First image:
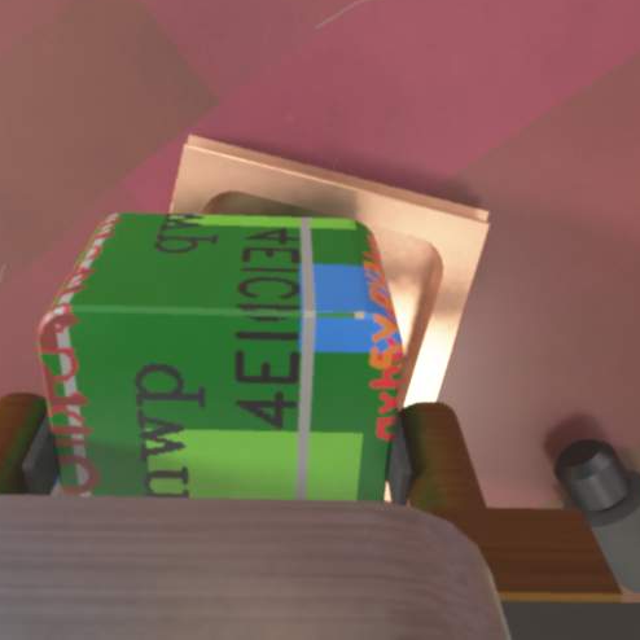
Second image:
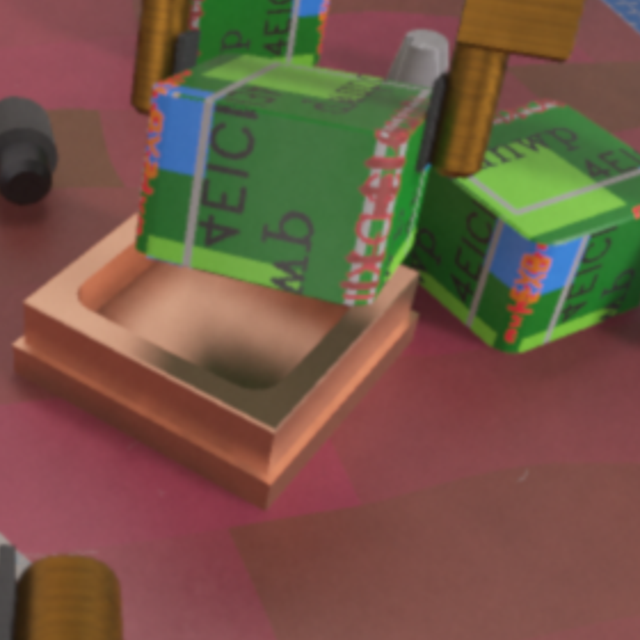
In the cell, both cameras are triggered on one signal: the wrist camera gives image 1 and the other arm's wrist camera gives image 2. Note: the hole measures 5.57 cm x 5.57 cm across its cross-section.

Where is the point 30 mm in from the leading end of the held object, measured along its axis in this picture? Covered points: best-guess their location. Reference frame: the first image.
(226, 432)
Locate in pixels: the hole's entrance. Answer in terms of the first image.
(299, 333)
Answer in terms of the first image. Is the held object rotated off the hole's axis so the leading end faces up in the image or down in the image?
Up
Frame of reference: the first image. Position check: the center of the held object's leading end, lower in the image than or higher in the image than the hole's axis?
Higher
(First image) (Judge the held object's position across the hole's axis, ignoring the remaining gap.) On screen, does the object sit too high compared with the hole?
Yes
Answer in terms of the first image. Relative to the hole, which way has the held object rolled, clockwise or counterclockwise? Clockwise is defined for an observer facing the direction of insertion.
Counterclockwise
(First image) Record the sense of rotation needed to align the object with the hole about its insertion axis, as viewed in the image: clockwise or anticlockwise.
clockwise
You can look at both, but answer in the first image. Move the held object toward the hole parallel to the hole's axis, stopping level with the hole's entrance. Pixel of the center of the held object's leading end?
(247, 316)
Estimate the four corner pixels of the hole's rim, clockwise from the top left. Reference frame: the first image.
(207, 183), (451, 245), (384, 472), (155, 415)
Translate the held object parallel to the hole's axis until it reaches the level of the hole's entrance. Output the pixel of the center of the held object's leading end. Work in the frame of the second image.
(267, 308)
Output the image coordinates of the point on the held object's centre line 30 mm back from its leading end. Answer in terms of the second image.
(300, 116)
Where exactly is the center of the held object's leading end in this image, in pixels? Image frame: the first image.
(237, 336)
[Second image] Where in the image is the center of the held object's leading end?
(277, 247)
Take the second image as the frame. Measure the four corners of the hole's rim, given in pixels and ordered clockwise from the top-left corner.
(64, 297), (193, 193), (381, 275), (264, 399)
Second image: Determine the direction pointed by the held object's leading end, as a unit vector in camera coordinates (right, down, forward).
[-0.09, 0.89, 0.44]
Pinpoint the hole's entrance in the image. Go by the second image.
(225, 286)
